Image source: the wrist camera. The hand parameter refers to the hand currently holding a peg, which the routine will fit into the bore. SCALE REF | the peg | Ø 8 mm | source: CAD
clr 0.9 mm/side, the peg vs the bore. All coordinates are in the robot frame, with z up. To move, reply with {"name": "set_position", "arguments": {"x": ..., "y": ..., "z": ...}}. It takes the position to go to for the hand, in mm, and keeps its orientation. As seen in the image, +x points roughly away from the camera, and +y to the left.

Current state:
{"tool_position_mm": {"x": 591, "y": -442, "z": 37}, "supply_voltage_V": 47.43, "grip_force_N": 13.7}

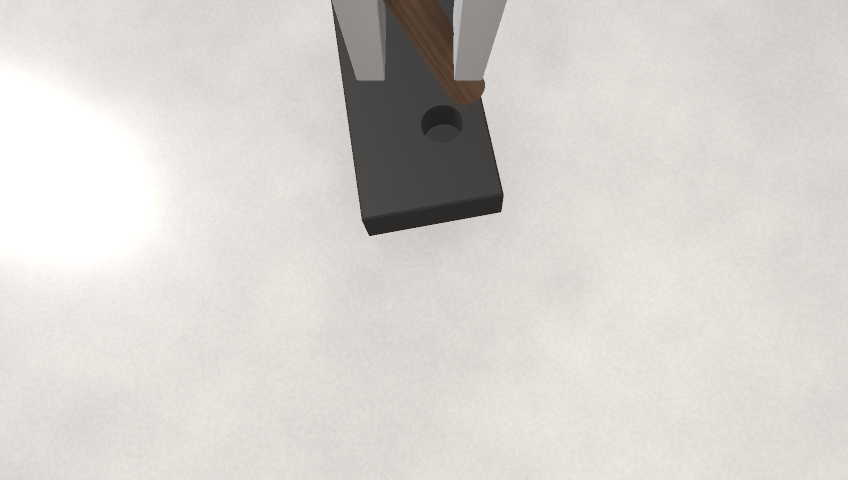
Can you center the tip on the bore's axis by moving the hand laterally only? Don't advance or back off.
{"name": "set_position", "arguments": {"x": 588, "y": -436, "z": 37}}
